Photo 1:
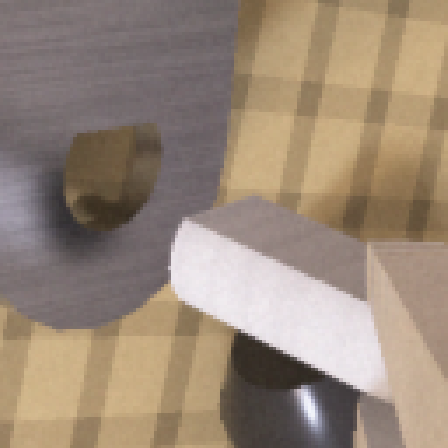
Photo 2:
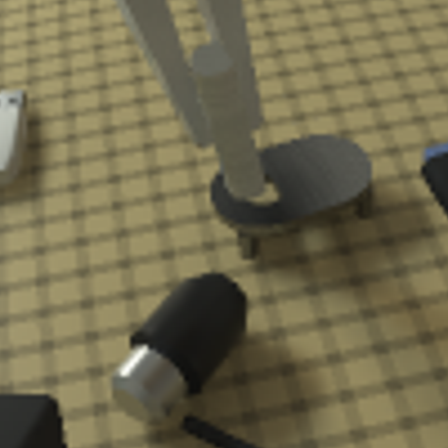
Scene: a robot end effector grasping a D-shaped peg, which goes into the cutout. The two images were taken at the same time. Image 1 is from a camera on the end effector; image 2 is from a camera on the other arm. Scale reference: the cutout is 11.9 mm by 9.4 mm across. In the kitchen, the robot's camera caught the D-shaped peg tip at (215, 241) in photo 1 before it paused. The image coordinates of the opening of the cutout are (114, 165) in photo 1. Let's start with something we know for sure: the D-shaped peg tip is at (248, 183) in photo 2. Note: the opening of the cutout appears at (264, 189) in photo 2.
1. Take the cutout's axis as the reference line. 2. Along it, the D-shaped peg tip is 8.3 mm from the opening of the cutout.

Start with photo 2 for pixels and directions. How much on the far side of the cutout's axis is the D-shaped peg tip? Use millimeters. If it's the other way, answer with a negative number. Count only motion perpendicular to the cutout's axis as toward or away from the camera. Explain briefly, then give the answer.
Photo 2: leading end at (248, 183), cutout at (264, 189)
Photo 1: leading end at (215, 241), cutout at (114, 165)
Let g be the gap along the axis, d the offset away from photo 2's camera, and s the offset to the right in photo 2
s ≈ -3.9 mm
In photo 2 it looks 2.1 mm out along the axis: 0.74 g + 0.67 d + 0.01 s = 2.1
In photo 1 it looks 10.3 mm out along the axis: 0.73 g - 0.68 d - 0.05 s = 10.3
Solving: g = 8.3 mm, d = -6.0 mm
Answer: -6.0

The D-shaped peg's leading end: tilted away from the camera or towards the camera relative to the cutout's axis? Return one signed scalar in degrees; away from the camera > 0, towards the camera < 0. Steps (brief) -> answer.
If it were straight, the D-shaped peg would be seen about 48° from end-on
It's seen about 42° from end-on
Its tail end leans 48 - 42 = 6° towards the camera, so its leading end points away from the camera
Answer: 6

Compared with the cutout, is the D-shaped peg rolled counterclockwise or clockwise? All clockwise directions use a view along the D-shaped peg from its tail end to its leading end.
counterclockwise

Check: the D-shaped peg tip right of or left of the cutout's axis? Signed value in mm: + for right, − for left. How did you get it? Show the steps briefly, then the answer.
Leading end at (248, 183), cutout at (264, 189)
Gap along the axis ≈ 8.3 mm
Pushed straight in, it lands at (251, 205)
Its miss has a component of 14.5 px left
Scale that way ≈ 3.68 px/mm
Offset = 14.5 / 3.68 = 3.9 mm
Answer: -3.9
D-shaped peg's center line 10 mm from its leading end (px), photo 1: (306, 283)
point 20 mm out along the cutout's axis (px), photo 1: (287, 221)
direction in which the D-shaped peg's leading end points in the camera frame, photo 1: [-0.71, -0.32, 0.62]
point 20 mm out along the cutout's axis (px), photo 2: (257, 133)
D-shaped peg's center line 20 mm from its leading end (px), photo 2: (233, 131)
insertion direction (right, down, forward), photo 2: [0.00, 0.71, 0.70]
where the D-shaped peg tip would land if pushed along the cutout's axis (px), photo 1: (147, 217)

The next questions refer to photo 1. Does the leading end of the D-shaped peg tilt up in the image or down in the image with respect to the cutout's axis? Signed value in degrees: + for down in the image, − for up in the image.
-5

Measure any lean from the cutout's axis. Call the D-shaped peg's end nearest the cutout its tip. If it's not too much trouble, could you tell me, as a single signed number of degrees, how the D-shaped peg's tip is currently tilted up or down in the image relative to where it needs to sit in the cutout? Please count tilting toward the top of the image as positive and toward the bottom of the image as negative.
+5°
